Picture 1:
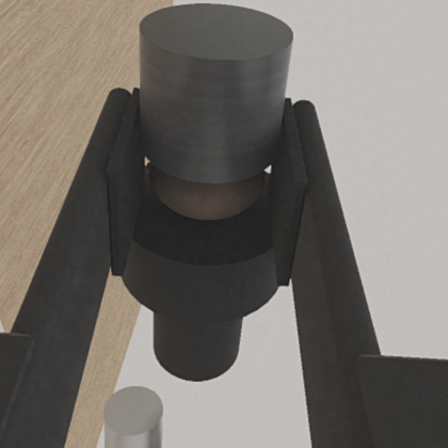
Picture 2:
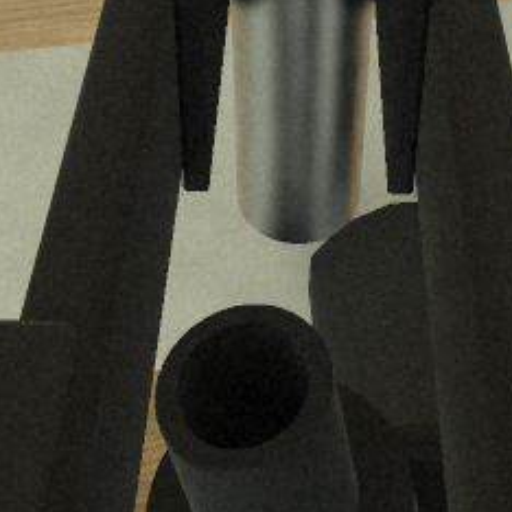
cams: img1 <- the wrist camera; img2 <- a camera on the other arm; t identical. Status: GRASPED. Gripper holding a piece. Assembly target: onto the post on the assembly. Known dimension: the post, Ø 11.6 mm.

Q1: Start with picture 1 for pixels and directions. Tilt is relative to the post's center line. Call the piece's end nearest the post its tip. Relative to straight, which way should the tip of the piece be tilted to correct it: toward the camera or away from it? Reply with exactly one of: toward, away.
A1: toward
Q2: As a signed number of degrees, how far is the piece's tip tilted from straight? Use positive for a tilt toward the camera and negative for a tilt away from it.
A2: -9°
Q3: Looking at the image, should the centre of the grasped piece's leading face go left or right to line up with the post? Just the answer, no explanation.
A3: Left
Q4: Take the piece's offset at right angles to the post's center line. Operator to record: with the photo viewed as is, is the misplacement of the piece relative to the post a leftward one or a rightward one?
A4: Rightward
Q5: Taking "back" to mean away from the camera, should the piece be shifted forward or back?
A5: forward
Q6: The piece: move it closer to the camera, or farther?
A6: Closer
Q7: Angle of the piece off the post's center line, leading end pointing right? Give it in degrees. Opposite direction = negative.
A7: 0
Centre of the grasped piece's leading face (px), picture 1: [196, 344]
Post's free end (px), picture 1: [133, 409]
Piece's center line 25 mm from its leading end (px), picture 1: [202, 248]
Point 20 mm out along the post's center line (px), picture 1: [133, 330]
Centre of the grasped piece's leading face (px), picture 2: [243, 382]
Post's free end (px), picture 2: [298, 191]
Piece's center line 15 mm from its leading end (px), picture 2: [267, 464]
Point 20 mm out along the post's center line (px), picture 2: [296, 313]
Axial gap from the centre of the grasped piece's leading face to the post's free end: 13 mm
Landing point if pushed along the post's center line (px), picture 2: [240, 300]
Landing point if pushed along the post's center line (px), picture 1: [193, 393]
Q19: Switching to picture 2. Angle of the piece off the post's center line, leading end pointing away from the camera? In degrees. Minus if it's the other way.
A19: 1
